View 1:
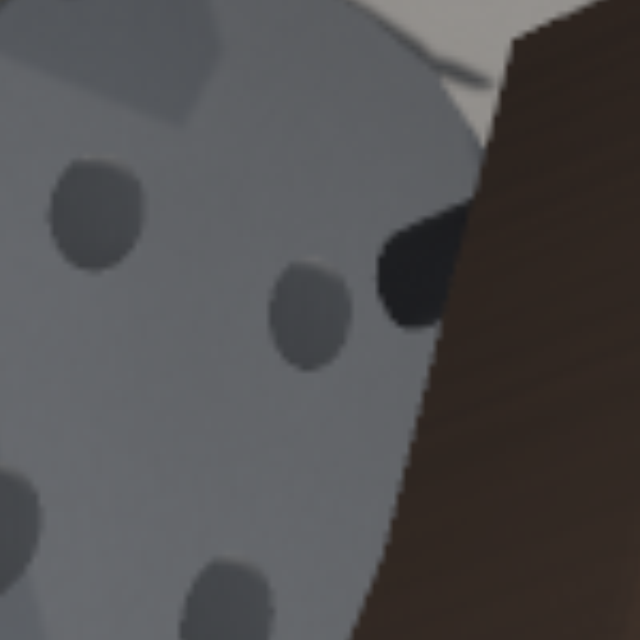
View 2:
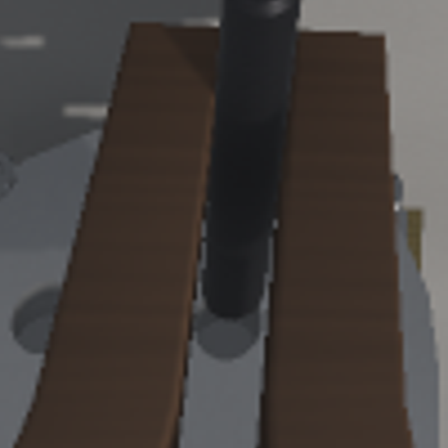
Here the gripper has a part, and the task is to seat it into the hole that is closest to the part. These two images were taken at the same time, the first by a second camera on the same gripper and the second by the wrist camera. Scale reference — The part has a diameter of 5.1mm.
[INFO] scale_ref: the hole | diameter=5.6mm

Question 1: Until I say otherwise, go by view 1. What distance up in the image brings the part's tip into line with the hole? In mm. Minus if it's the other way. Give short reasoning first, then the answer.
Tip at (404, 282), hole at (310, 312)
Gap along the axis ≈ 7.1 mm
Pushed straight in, it lands at (310, 312)
Its miss has a component of 0.2 px up in the image
Scale that way ≈ 19.98 px/mm
Offset = 0.2 / 19.98 = 0.0 mm
So: 0.0
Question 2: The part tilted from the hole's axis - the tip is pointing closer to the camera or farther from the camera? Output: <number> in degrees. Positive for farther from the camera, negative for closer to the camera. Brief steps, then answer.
If it were straight, the part would be seen about 44° from end-on
It's seen about 45° from end-on
Its back end leans 45 - 44 = 1° farther from the camera, so its tip points closer to the camera
So: -1
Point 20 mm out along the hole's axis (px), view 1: (584, 224)
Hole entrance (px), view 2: (228, 322)
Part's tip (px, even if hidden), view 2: (233, 289)
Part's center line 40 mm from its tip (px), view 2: (260, 13)
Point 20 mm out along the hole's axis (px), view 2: (244, 224)
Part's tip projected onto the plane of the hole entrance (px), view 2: (228, 322)
